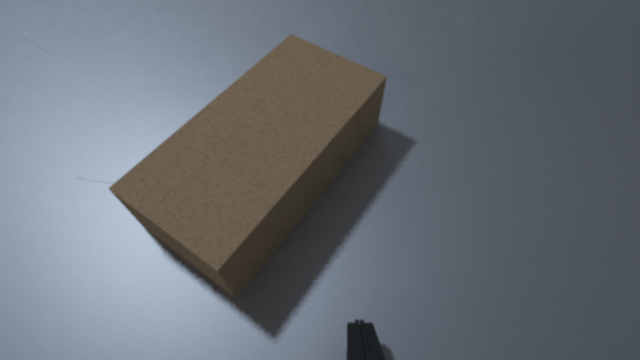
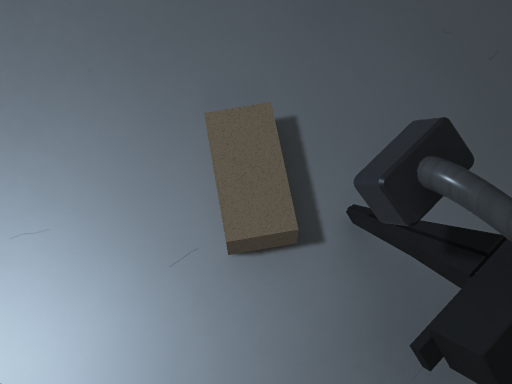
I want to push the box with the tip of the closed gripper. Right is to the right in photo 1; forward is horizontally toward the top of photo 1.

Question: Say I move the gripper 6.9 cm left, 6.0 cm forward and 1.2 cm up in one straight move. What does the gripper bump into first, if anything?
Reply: The box

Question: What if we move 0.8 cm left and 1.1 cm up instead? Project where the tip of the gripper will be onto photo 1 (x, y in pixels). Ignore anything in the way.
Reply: [330, 326]

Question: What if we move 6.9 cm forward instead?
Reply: [348, 137]

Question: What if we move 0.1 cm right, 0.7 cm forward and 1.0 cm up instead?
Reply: [363, 300]

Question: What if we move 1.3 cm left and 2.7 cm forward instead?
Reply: [312, 242]
